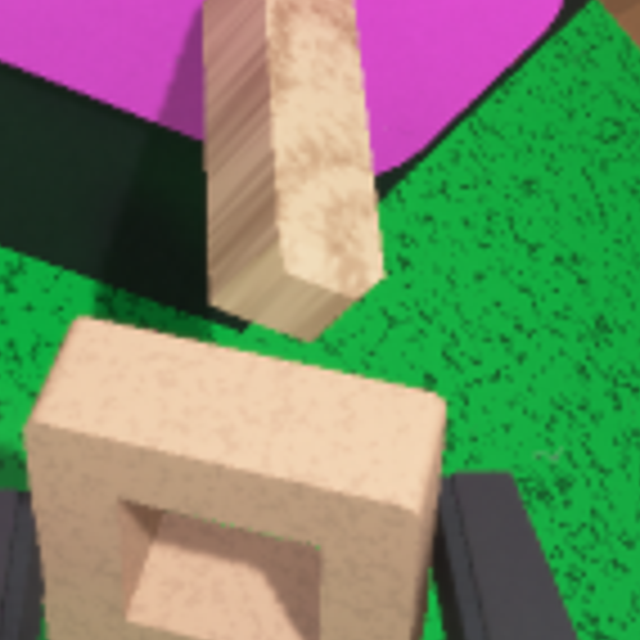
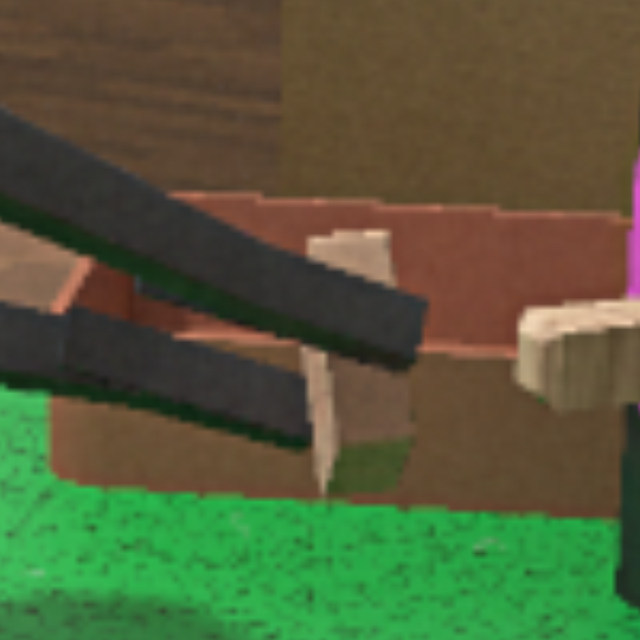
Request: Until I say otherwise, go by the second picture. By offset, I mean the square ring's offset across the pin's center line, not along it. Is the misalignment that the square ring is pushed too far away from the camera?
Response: Yes
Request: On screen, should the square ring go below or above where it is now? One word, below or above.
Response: below
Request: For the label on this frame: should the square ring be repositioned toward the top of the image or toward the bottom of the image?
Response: Bottom
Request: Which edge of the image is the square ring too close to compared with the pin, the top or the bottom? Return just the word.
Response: top
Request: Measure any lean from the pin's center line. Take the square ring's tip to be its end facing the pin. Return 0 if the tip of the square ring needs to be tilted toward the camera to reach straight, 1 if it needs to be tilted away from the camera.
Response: 1
